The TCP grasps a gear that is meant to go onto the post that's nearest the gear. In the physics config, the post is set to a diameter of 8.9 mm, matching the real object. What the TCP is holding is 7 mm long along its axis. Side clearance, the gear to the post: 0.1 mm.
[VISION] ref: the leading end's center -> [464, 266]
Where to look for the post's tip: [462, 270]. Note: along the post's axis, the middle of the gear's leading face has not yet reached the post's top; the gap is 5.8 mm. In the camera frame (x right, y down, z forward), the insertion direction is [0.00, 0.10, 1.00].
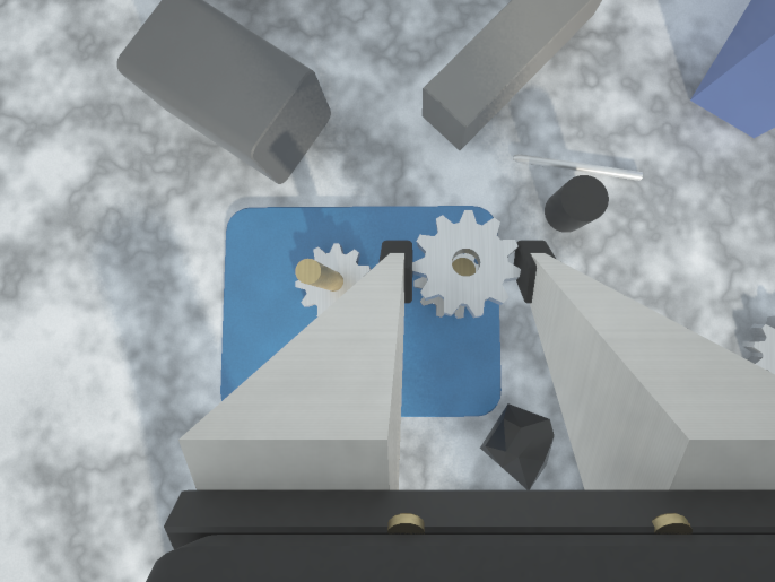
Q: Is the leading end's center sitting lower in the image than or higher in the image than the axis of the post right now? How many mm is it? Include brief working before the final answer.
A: Leading end at [464, 266], post at [462, 270]
Gap along the axis ≈ 5.8 mm
Pushed straight on, it lands at [462, 268]
Its miss has a component of 1.7 px up in the image
Scale that way ≈ 2.88 px/mm
Offset = 1.7 / 2.88 = 0.6 mm
=> Higher, 0.6 mm
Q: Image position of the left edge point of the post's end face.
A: [450, 270]
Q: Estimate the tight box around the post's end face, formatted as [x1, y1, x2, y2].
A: [450, 257, 475, 282]
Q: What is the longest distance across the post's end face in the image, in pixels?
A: 26 px
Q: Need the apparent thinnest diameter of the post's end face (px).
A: 25 px
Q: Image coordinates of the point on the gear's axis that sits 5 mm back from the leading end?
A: [465, 263]
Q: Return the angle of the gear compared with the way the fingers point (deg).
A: 39 degrees
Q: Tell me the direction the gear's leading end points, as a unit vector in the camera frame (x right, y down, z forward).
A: [0.05, 0.18, 0.98]
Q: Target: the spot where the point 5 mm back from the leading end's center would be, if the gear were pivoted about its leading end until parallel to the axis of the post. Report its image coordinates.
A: [466, 264]
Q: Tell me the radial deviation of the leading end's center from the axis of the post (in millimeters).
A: 0.6 mm
